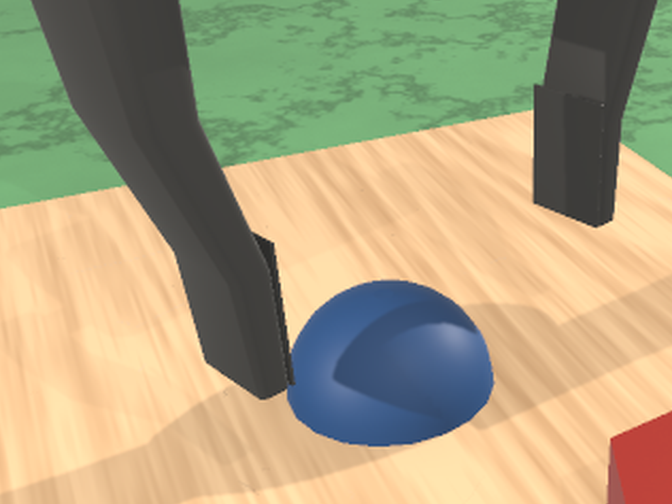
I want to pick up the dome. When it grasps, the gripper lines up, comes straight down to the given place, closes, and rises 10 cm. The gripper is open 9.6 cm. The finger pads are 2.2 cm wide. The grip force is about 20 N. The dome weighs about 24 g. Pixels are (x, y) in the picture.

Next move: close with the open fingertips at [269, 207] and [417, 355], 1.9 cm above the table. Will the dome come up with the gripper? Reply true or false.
false
